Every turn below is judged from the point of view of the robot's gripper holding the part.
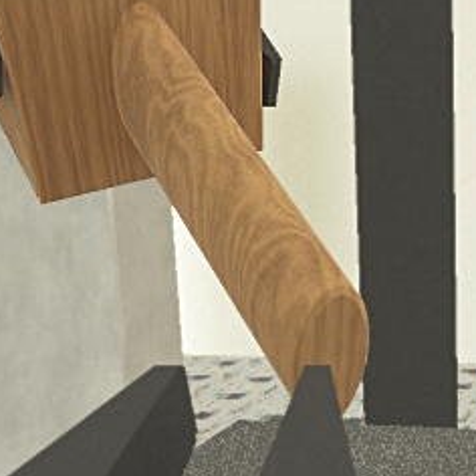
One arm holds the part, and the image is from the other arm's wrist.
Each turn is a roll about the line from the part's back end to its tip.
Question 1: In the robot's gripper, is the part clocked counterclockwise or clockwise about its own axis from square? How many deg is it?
Clockwise, 16°

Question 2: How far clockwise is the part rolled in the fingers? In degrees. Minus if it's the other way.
16
